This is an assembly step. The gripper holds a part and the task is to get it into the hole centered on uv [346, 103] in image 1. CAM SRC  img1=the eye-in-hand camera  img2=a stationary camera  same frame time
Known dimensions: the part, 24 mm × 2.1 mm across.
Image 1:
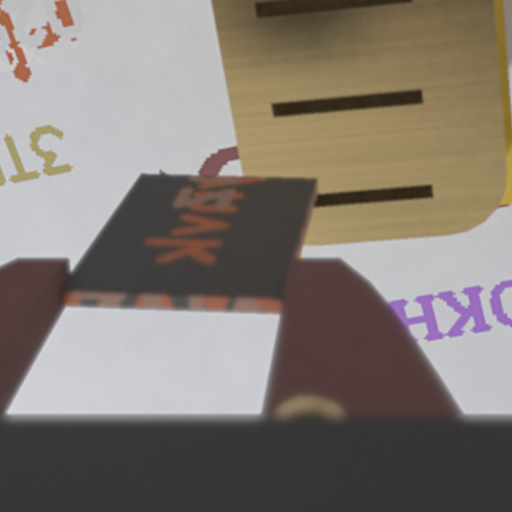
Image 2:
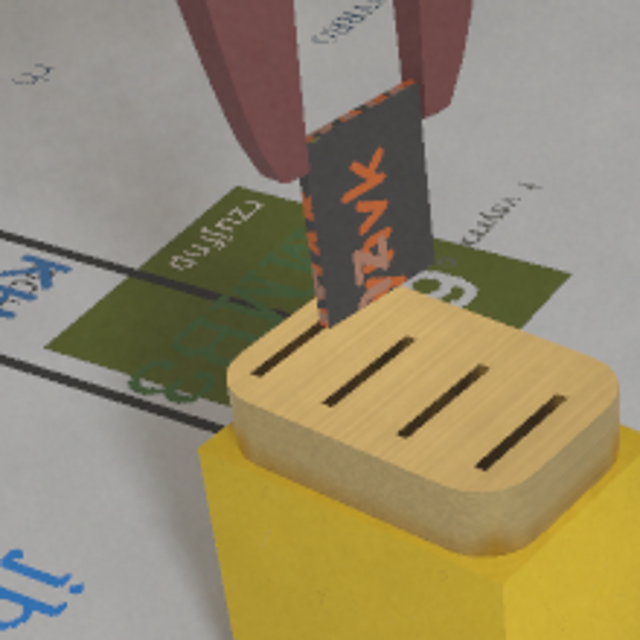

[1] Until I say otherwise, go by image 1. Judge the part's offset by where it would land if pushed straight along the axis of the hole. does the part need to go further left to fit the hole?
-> no
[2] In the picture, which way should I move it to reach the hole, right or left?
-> right
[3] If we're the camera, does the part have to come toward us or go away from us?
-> toward us
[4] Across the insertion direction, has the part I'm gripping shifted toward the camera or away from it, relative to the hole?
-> It has shifted away from the camera.
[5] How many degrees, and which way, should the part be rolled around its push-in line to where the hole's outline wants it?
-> 7° counterclockwise.
